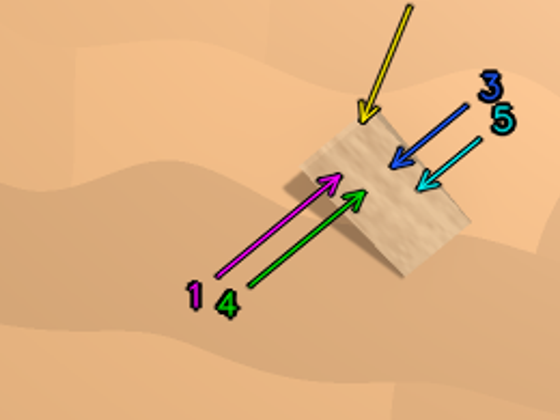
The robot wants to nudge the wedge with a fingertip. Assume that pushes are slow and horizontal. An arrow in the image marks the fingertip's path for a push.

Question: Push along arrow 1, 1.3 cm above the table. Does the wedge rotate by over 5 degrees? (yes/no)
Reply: yes

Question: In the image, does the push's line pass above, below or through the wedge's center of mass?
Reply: Above it

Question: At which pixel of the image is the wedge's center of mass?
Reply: (377, 179)

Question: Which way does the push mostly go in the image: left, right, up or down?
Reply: right

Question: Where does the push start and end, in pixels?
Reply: From (217, 276) to (338, 176)
